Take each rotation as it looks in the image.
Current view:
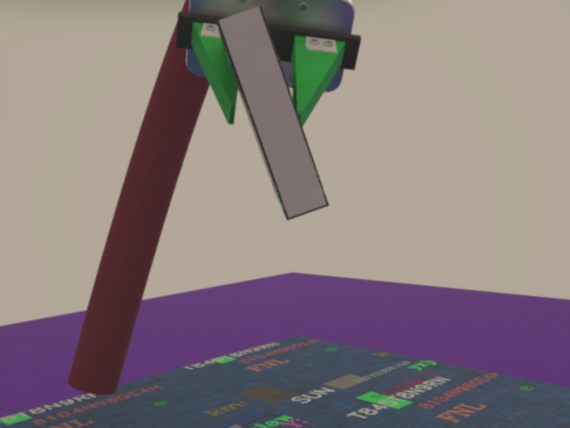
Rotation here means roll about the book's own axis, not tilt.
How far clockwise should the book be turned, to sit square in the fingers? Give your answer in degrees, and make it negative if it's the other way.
26

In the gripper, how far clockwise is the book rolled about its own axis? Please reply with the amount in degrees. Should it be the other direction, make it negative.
-26
